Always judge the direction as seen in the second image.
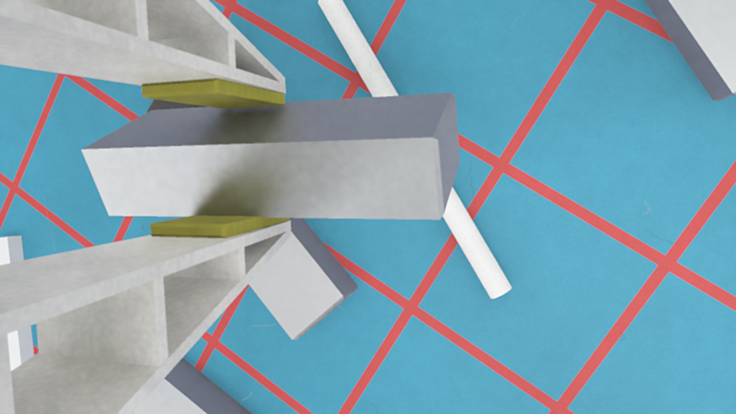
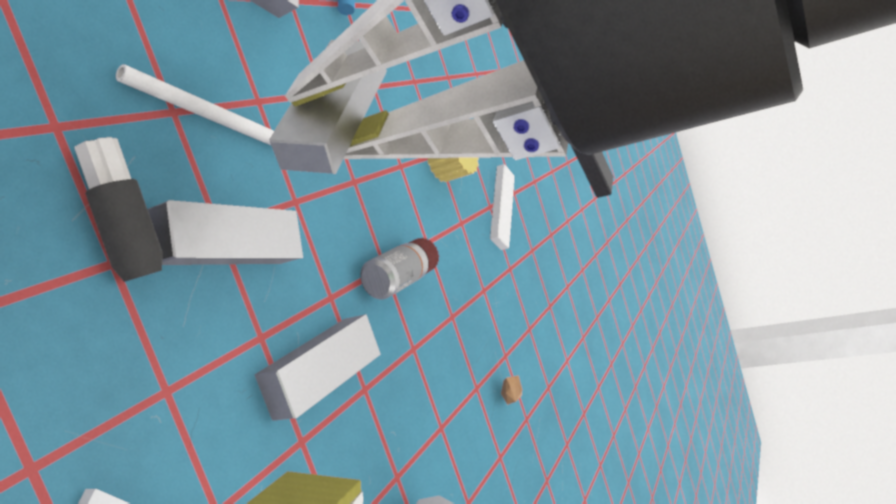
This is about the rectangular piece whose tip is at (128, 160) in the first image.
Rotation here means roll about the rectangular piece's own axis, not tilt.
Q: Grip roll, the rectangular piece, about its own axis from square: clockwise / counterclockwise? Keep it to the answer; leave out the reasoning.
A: clockwise

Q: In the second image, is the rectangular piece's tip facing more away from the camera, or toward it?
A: toward
